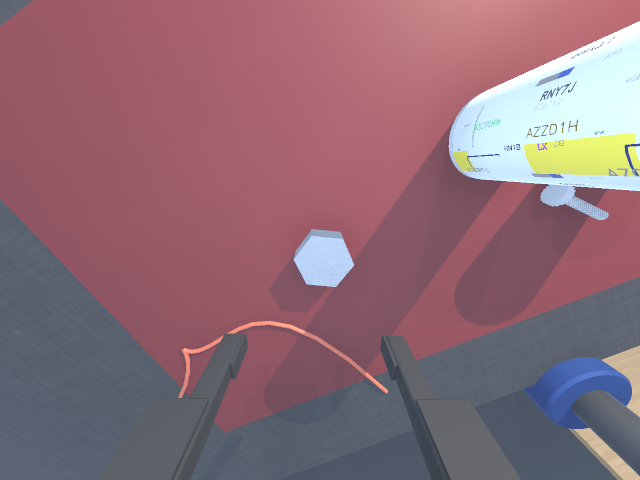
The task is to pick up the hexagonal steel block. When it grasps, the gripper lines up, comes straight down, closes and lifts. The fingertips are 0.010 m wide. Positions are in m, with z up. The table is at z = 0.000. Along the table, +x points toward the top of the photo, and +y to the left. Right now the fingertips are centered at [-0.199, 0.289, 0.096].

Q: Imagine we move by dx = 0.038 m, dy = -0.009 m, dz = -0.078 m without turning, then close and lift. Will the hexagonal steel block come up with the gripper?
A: No
